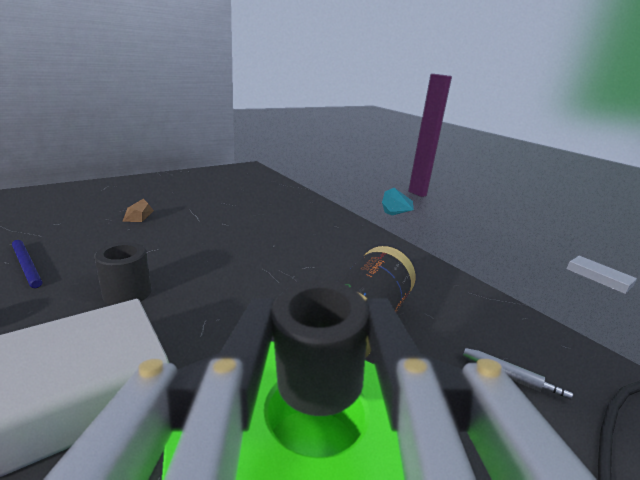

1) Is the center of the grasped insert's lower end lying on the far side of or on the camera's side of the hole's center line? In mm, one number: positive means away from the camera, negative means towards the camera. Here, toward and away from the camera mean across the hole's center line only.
1.8
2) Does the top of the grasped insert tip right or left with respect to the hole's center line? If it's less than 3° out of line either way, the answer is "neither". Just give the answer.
left
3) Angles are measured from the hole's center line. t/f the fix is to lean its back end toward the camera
false
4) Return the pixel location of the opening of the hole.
(317, 408)
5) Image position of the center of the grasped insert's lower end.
(320, 378)
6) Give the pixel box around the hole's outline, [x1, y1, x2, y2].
[268, 371, 365, 453]
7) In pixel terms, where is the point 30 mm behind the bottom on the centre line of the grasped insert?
(319, 307)
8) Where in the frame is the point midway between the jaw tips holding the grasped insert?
(319, 313)
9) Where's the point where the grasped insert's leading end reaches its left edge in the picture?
(277, 375)
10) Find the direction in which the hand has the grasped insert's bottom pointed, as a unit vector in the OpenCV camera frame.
[0.01, 0.87, 0.49]
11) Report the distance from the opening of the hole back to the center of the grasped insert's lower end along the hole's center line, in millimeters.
12.3 mm
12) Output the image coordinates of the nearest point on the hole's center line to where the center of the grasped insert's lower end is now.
(319, 382)
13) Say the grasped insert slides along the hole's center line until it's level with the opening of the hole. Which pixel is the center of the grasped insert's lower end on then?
(317, 403)
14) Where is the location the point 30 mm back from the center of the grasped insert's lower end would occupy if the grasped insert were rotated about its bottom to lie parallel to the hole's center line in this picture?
(328, 305)
